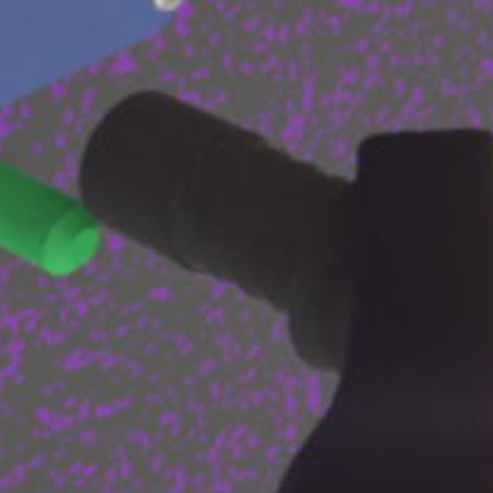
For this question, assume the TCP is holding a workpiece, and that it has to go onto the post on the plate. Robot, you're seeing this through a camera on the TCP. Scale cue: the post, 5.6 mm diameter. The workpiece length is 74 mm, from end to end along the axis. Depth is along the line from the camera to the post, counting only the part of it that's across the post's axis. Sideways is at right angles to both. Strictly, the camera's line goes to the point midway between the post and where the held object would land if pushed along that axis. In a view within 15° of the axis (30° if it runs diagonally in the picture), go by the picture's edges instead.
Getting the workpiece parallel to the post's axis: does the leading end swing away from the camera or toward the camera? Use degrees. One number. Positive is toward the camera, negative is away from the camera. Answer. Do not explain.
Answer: 7

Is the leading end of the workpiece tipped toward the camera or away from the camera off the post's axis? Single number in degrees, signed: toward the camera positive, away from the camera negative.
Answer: -7

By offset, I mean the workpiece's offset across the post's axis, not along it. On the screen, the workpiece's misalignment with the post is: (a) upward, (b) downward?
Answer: (a) upward

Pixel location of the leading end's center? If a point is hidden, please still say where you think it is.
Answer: (131, 157)

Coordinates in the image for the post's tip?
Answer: (83, 247)

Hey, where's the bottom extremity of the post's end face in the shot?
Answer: (74, 265)

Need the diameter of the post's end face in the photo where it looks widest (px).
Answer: 41

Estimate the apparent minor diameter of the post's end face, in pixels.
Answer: 23

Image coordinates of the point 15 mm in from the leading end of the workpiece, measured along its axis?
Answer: (280, 229)

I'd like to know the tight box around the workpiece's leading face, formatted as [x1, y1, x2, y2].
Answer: [76, 88, 184, 226]

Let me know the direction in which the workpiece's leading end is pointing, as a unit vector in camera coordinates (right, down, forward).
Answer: [-0.76, -0.29, 0.58]

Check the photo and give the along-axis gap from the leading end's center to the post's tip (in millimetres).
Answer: 0.7

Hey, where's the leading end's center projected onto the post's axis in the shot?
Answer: (90, 251)

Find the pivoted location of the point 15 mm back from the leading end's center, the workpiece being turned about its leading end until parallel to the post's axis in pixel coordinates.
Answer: (292, 237)

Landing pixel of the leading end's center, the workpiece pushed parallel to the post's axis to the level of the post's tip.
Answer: (124, 154)

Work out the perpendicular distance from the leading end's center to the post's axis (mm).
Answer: 7.5
